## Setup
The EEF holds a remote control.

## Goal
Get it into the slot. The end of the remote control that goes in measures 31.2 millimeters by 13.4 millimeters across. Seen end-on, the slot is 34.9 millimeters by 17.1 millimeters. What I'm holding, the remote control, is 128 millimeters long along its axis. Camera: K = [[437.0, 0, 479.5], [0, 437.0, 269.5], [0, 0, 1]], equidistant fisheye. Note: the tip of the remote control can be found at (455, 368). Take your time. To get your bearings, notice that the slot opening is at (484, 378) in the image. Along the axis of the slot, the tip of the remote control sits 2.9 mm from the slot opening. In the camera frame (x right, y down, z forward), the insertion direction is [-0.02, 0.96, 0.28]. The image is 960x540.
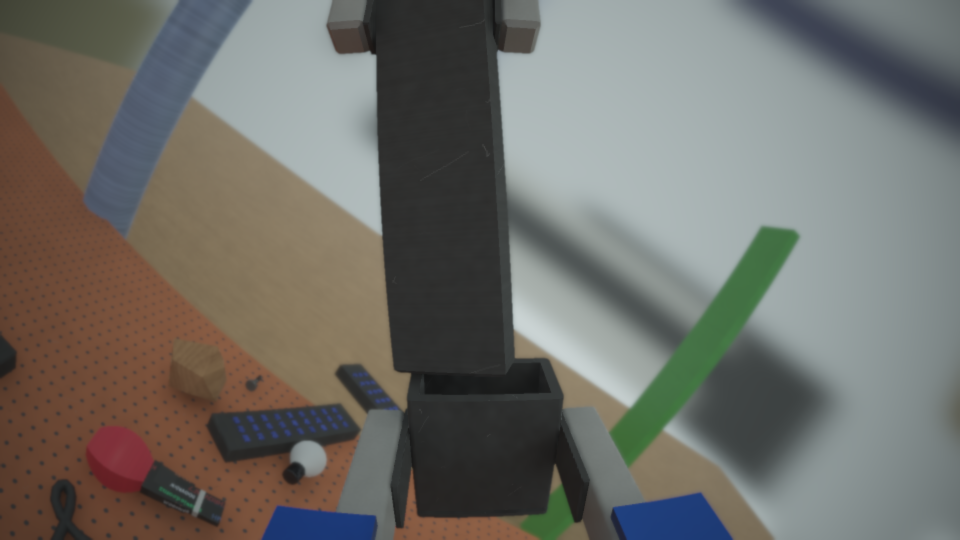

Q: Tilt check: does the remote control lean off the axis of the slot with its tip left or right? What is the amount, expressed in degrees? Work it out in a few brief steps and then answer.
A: Tip at (455, 368)
50 mm back along its center line: (443, 184)
If it were straight, that would be at (455, 184)
The difference has a component of 14.2 px left
At about 3.94 px/mm, that's 14.2 / 3.94 = 3.6 mm
Its rear end leans asin(3.6 / 50) = 4° that way, so its tip points right
Answer: Right, 4°
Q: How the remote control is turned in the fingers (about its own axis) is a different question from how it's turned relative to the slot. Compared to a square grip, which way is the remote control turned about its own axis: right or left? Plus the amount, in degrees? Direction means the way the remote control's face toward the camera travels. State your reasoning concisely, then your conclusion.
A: Across its tip, its midline runs from (407, 366) to (506, 370)
Square in the fingers, that would run from (403, 371) to (507, 364)
So it's rolled about 18° left
Answer: Left, 18°
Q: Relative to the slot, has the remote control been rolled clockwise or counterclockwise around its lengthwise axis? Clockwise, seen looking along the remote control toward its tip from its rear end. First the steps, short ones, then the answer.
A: Across its tip, its midline runs from (407, 366) to (506, 370)
Matched to the slot, that would run from (403, 371) to (507, 365)
So it's rolled about 17° clockwise
Answer: Clockwise
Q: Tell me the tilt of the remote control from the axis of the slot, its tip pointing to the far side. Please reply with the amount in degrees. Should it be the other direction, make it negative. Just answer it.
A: -11
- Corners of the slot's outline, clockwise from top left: (423, 363), (540, 362), (551, 392), (419, 394)
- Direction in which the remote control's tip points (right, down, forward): [0.06, 0.99, 0.09]
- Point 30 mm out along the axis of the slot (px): (486, 275)
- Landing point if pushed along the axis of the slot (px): (455, 377)
